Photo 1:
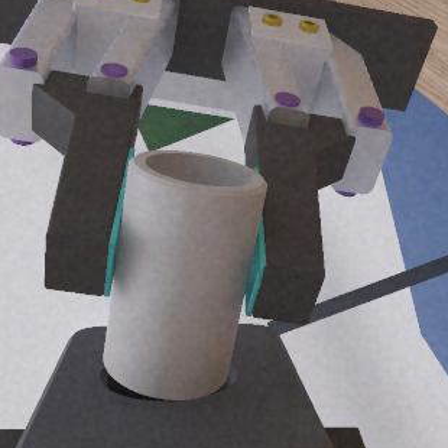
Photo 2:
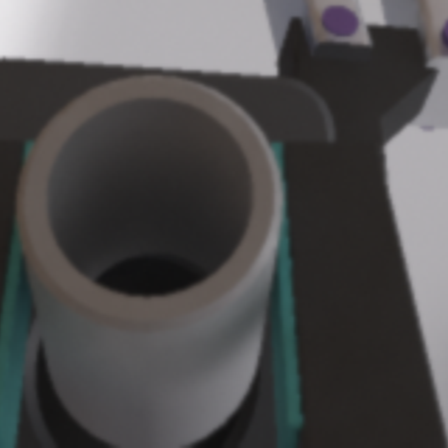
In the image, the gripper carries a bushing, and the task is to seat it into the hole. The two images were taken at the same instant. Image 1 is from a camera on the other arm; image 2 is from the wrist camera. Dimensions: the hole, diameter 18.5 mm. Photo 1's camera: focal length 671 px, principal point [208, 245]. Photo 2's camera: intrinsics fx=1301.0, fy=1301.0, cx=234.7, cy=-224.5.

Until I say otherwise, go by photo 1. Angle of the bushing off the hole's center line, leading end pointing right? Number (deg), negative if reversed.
-9

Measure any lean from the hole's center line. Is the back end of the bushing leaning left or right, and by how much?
Right, 9°

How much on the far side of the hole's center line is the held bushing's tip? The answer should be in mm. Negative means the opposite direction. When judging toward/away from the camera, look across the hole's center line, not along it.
-2.3

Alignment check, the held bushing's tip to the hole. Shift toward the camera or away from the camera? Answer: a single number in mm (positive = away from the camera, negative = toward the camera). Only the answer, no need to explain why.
2.3

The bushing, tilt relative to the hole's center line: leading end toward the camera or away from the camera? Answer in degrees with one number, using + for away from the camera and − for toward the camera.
11

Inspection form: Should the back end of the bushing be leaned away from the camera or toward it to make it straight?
The back end should be leaned 11° away from the camera.
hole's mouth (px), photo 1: [168, 372]
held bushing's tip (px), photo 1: [166, 362]
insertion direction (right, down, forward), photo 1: [0.00, 0.98, 0.19]
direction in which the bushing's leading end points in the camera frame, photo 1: [-0.17, 0.92, 0.36]
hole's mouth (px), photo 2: [143, 367]
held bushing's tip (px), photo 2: [153, 335]
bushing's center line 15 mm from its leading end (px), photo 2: [151, 270]
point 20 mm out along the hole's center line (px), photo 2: [183, 339]
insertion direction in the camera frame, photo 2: [-0.20, 0.49, 0.85]
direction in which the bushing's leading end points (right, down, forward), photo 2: [-0.04, 0.66, 0.75]
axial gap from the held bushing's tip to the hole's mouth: 2.4 mm
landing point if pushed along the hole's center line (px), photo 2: [149, 338]
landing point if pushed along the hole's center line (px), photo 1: [166, 378]

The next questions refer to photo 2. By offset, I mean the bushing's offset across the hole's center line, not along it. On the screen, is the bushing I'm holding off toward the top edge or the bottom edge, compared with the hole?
top

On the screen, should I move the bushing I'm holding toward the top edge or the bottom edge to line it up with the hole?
bottom
